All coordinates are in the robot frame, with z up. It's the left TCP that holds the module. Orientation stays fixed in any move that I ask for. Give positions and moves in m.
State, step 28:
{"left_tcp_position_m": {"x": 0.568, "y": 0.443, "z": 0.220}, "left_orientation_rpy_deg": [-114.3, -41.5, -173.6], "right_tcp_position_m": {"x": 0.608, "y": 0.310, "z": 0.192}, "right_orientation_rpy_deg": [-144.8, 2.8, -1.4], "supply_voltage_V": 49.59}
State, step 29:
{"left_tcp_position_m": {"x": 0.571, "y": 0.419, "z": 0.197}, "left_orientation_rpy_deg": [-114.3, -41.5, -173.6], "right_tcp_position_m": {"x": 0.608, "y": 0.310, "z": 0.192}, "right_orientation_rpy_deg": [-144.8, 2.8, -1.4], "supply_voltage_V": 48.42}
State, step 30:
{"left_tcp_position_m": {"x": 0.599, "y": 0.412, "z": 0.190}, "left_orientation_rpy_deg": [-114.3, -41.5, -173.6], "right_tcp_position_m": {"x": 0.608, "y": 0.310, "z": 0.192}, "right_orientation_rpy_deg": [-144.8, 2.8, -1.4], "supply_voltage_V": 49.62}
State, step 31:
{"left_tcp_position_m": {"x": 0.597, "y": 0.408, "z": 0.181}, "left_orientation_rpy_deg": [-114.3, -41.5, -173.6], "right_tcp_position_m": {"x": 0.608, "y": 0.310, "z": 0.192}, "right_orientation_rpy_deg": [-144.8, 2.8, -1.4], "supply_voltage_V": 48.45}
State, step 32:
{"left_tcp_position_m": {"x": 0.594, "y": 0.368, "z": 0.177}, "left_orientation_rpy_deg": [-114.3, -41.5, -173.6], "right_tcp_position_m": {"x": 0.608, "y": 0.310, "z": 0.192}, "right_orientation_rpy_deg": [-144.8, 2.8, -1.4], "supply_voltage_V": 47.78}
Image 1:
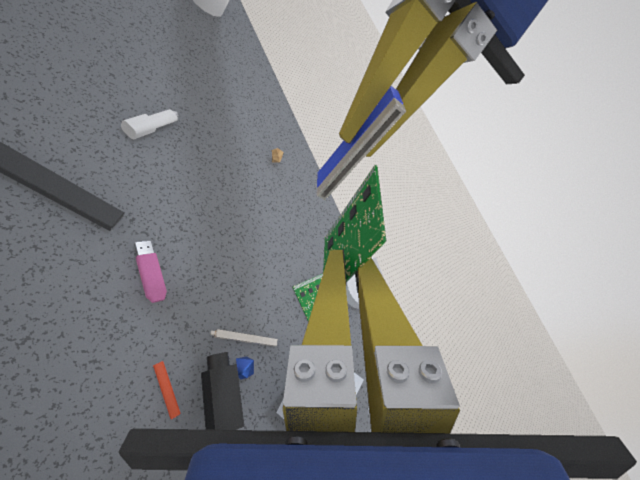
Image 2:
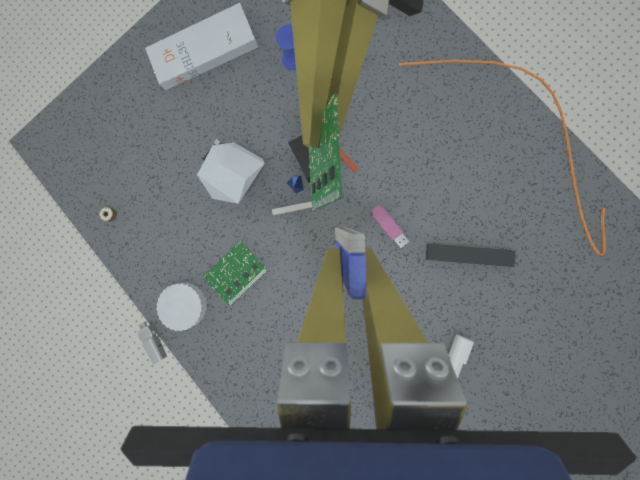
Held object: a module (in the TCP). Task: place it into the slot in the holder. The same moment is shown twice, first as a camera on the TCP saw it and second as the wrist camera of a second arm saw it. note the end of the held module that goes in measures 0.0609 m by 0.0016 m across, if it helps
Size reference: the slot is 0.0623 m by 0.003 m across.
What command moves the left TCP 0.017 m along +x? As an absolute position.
{"x": 0.611, "y": 0.368, "z": 0.177}
